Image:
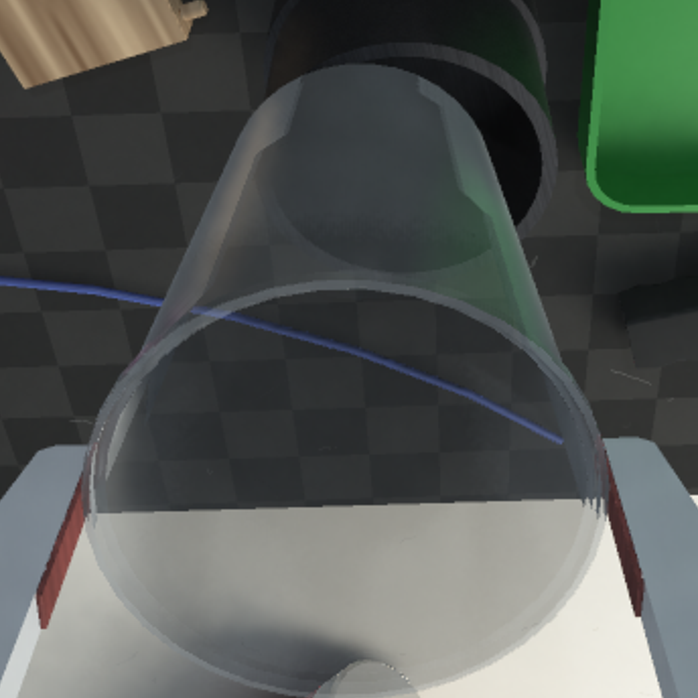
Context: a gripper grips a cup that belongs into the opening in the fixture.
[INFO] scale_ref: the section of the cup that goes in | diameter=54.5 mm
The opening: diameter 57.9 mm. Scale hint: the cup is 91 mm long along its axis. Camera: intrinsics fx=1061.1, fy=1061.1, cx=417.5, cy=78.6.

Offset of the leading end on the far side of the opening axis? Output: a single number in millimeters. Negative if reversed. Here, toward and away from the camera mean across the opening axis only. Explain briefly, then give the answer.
Leading end at x=361, y=187, opening at x=406, y=172
Gap along the axis ≈ 6.0 mm
Pushed straight in, it lands at x=362, y=169
Its miss has a component of 2.0 px to the near side
Scale that way ≈ 3.73 px/mm
Offset = 2.0 / 3.73 = 0.5 mm
Final answer: -0.5

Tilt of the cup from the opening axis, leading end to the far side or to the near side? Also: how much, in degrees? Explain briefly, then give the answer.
Leading end at x=361, y=187
50 mm back along its center line: x=355, y=324
If it were straight, that would be at x=352, y=375
The difference has a component of 45.7 px to the near side
At about 4.23 px/mm, that's 45.7 / 4.23 = 10.8 mm
Its tail end leans asin(10.8 / 50) = 12° that way, so its leading end points to the far side
Final answer: far side, 12 degrees
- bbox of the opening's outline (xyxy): [269, 57, 541, 271]
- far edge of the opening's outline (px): x=402, y=272
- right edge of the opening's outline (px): x=541, y=174
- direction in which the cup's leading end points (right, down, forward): [-0.03, -0.35, 0.94]
